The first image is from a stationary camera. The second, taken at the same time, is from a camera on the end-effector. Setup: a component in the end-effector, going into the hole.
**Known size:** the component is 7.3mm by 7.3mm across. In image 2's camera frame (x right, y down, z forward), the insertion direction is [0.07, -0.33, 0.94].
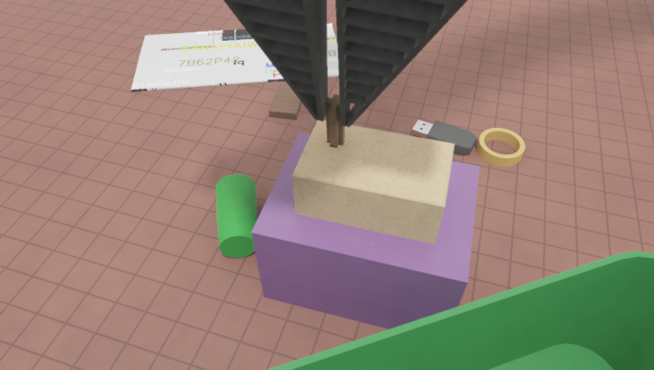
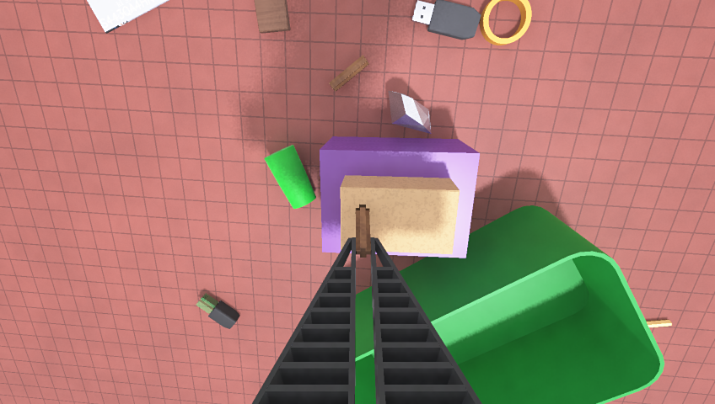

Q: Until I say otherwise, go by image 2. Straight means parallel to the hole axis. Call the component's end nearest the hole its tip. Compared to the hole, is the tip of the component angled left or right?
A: Left.
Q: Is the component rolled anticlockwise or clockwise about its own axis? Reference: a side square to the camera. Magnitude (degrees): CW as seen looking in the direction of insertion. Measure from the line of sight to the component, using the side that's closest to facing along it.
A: 1° clockwise
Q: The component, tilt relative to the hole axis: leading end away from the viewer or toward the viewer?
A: toward
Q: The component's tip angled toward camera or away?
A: toward
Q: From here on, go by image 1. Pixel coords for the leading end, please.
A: [335, 139]
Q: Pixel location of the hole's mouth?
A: [335, 141]
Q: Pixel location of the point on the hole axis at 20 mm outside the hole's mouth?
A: [335, 106]
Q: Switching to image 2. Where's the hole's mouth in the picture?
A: [362, 211]
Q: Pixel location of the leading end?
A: [362, 212]
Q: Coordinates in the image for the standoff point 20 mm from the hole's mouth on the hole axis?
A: [360, 225]
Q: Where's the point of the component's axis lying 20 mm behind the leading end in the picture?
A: [363, 237]
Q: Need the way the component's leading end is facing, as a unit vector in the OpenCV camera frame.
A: [0.00, -0.61, 0.79]
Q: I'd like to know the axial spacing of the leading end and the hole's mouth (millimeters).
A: 1.2
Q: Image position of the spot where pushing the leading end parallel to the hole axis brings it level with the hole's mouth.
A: [362, 211]
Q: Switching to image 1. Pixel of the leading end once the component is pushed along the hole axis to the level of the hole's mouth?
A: [335, 141]
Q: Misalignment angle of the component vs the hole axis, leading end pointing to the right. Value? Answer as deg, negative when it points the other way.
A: +1
